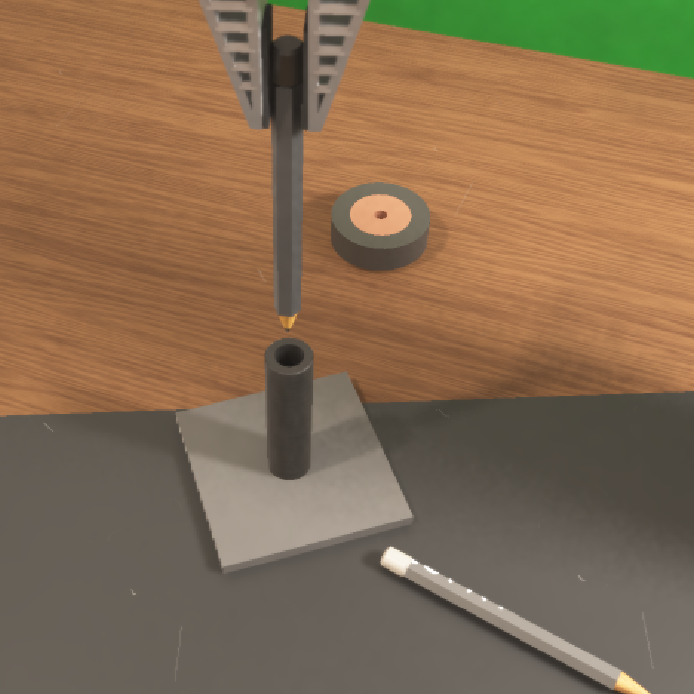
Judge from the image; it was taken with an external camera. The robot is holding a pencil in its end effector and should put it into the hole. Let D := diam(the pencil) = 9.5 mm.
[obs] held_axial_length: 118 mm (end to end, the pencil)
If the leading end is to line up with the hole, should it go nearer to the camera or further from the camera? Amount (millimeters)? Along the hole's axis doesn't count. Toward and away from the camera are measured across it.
0.1 mm further
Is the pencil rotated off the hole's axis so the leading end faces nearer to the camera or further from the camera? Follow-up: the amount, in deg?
0 degrees
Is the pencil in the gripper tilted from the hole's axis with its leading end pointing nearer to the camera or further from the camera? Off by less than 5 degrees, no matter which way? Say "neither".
neither
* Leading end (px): (287, 331)
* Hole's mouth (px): (289, 355)
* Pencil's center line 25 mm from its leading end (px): (287, 281)
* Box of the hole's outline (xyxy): [274, 344, 304, 366]
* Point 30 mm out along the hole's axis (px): (289, 298)
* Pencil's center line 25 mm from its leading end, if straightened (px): (287, 281)
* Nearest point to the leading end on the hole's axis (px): (289, 331)
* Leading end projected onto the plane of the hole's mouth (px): (287, 355)
